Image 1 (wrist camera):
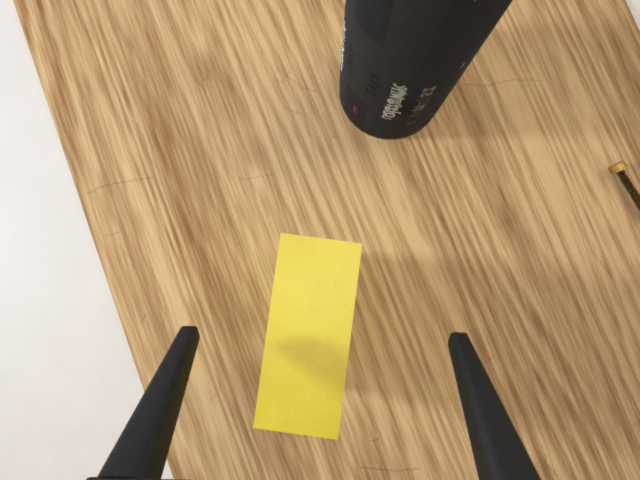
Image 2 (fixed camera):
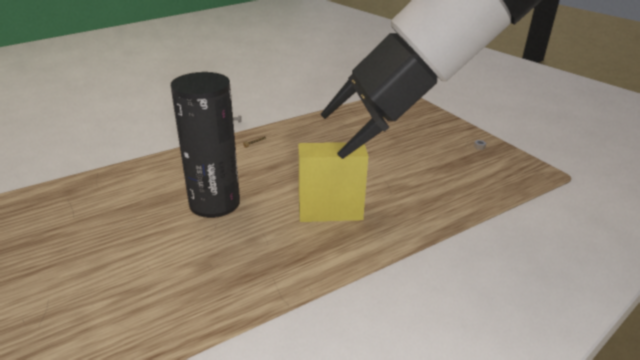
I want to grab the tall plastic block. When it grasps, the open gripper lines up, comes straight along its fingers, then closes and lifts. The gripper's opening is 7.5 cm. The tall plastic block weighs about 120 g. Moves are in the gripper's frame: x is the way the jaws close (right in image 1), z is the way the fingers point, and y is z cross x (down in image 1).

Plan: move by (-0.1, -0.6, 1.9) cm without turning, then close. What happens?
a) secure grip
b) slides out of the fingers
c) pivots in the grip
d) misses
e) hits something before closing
d
